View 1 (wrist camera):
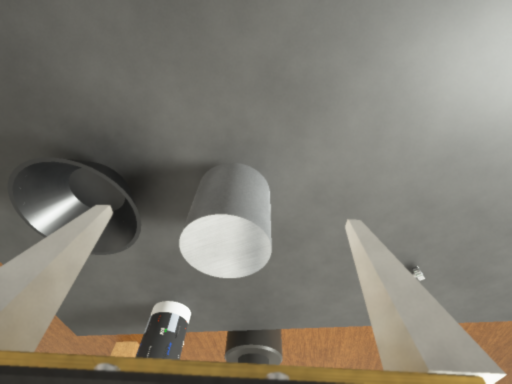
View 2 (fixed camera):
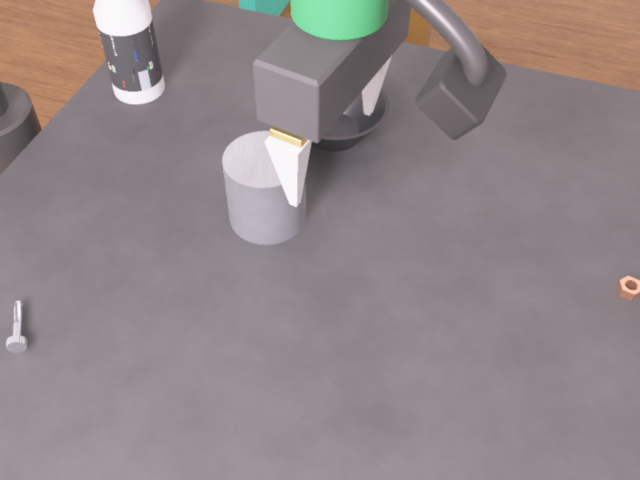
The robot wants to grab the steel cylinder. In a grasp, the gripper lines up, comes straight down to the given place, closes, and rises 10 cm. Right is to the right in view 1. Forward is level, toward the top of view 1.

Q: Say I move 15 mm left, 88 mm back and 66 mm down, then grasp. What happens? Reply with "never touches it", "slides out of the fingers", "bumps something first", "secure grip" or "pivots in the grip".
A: slides out of the fingers

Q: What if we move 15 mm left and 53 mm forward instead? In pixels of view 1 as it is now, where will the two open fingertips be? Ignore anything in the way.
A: (14, 82) and (332, 102)

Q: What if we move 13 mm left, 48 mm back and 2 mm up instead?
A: (113, 278) and (306, 289)

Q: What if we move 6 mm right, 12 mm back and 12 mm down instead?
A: (142, 212) and (348, 224)

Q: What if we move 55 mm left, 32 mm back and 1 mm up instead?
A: (26, 256) and (229, 267)
